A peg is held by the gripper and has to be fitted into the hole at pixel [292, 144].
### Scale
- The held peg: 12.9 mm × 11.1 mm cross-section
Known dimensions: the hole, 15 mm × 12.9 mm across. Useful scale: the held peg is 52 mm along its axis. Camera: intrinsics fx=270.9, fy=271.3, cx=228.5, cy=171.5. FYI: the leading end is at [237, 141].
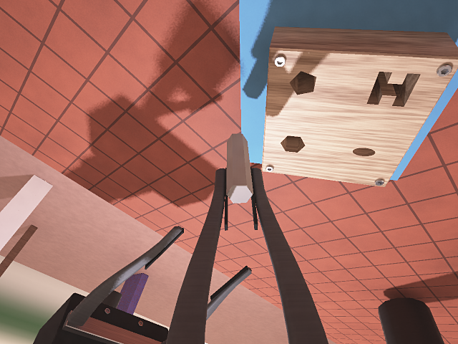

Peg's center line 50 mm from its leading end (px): [239, 191]
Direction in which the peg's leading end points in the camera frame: [0.00, -0.58, 0.82]
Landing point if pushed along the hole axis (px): [237, 139]
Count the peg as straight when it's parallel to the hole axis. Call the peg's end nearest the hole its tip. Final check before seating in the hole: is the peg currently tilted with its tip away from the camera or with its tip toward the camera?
It is tilted with its tip 15° away from the camera.
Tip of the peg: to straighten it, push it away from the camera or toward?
Toward
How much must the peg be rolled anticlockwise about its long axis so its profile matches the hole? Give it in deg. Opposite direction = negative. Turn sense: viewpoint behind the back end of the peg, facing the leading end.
0
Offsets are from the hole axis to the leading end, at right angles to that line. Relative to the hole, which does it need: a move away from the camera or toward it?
toward
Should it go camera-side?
Yes.
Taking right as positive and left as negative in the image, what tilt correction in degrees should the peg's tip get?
11°
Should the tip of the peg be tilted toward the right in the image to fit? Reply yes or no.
yes
